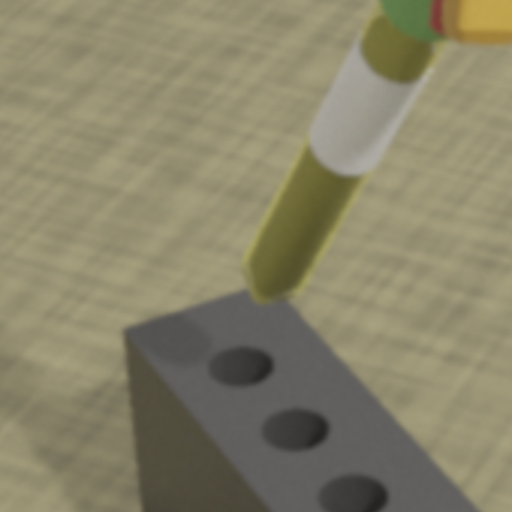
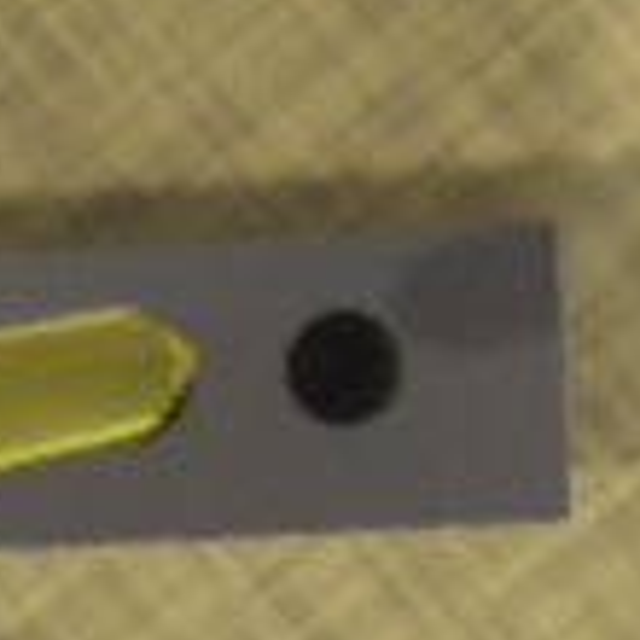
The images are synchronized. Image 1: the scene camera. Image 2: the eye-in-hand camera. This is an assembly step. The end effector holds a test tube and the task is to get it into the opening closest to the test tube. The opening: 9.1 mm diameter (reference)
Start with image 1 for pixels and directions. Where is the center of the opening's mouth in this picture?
(295, 429)

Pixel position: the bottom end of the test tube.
(260, 297)

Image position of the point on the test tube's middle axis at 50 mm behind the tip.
(371, 95)

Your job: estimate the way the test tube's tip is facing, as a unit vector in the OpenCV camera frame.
[-0.30, 0.36, 0.88]

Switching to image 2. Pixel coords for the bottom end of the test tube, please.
(182, 358)

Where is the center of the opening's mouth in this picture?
(132, 380)

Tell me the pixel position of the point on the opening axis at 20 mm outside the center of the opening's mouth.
(130, 392)

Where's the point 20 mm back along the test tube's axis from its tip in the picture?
(18, 393)

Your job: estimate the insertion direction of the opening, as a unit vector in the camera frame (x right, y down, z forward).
[0.13, -0.07, 0.99]

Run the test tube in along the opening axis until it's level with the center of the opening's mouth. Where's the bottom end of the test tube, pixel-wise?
(180, 349)

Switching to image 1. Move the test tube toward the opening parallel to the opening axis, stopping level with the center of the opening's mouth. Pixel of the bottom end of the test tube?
(267, 419)

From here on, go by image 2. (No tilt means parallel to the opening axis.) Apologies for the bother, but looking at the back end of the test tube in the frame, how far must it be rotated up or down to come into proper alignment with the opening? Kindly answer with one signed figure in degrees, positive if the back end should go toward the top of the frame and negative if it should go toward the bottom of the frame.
+5°

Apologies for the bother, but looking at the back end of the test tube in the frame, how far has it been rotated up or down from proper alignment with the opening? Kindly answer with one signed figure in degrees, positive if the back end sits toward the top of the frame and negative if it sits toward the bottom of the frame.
-5°

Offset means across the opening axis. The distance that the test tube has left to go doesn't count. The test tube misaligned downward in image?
No

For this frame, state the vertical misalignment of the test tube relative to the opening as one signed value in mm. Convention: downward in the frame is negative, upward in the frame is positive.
+2.4 mm

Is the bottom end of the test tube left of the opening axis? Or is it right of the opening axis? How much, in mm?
Right, 3.6 mm

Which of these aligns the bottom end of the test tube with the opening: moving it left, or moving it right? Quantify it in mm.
Left, 3.6 mm

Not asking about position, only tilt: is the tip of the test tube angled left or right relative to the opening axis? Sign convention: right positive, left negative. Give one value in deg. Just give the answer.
32

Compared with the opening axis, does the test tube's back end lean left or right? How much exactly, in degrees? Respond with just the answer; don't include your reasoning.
Left, 32 degrees

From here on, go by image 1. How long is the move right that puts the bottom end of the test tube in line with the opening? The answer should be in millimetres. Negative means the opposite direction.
3.5

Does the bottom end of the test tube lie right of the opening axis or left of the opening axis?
Left

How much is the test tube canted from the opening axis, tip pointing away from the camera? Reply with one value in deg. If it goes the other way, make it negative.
29

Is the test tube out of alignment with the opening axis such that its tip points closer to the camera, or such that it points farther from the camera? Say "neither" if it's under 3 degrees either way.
Farther
